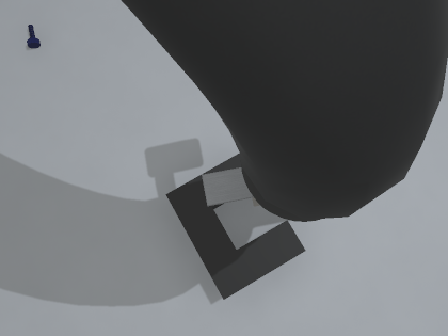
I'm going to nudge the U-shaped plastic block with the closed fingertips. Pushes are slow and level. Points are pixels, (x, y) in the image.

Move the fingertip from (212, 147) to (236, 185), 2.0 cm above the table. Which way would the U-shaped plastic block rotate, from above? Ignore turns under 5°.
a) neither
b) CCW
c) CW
c
